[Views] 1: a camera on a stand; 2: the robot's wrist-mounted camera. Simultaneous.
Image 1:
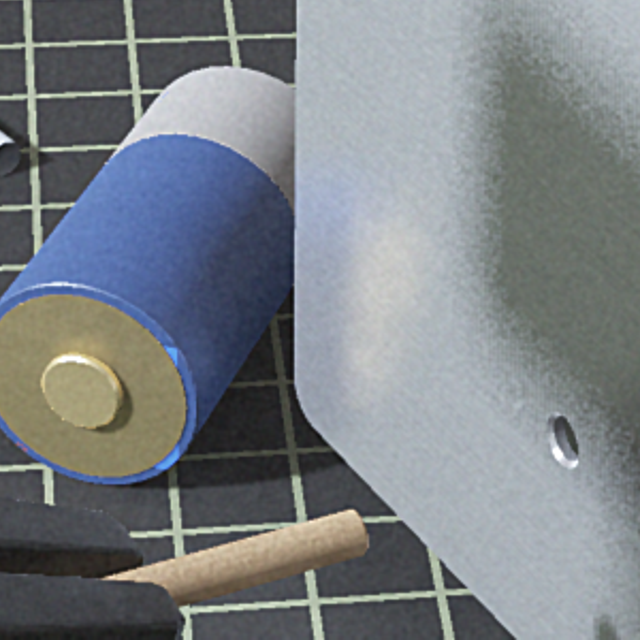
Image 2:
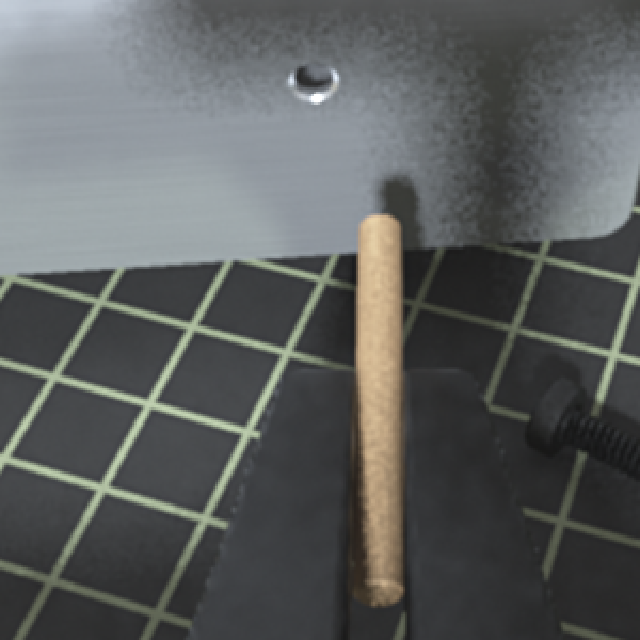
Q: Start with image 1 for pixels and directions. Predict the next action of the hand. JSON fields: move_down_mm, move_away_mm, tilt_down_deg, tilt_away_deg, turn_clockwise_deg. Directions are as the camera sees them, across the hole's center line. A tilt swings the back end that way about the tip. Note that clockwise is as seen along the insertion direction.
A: {"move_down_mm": -1.8, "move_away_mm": 5.5, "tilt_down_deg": 4, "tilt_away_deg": -4, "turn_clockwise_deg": 0}
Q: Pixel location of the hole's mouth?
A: (562, 440)
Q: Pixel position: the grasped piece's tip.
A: (360, 531)
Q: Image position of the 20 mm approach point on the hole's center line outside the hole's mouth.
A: (378, 504)
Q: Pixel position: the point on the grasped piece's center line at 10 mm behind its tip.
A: (256, 560)
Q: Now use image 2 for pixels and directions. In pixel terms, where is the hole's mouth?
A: (313, 82)
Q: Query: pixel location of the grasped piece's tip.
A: (380, 227)
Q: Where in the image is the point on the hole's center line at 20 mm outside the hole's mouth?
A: (324, 211)
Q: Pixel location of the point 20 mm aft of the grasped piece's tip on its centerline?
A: (379, 387)
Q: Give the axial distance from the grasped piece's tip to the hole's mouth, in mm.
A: 25.0
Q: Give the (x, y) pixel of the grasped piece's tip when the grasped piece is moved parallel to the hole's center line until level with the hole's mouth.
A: (361, 63)
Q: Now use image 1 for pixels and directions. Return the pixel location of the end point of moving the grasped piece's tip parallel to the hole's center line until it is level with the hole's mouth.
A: (594, 449)
